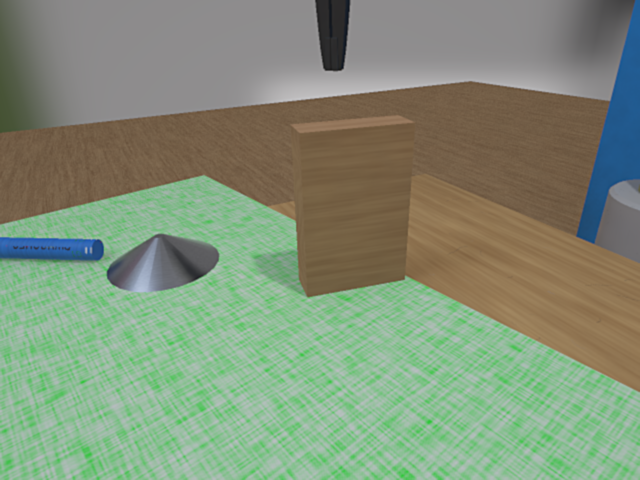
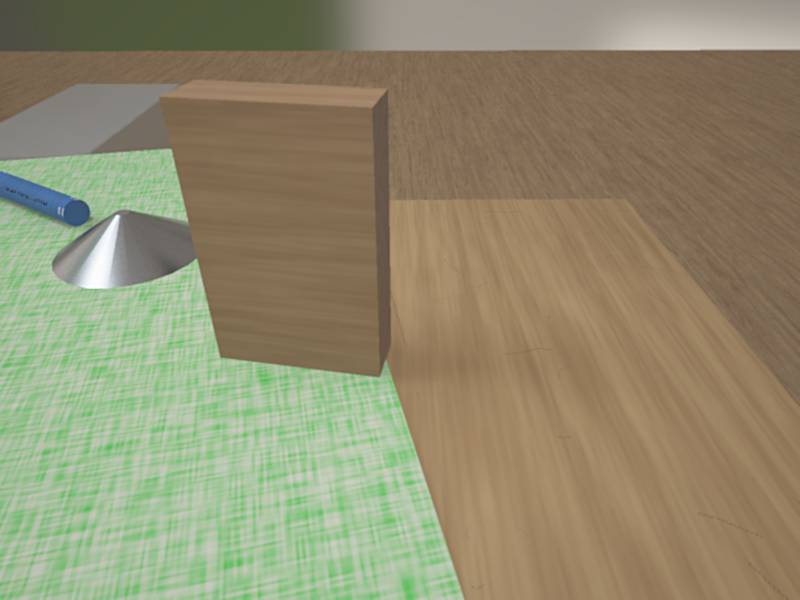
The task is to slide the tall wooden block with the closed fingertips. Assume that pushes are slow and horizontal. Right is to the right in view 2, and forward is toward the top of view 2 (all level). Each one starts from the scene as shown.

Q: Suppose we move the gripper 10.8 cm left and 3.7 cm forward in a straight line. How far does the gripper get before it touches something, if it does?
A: All the way

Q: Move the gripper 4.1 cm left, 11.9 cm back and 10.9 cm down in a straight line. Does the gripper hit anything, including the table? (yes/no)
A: yes

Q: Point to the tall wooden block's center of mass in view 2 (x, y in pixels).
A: [293, 239]

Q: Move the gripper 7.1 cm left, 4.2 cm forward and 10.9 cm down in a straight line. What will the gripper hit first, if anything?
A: Nothing
